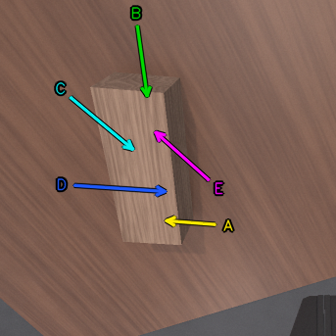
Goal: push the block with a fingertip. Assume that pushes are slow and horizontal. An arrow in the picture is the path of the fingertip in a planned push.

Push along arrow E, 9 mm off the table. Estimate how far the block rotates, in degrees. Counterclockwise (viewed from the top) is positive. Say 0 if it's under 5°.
18
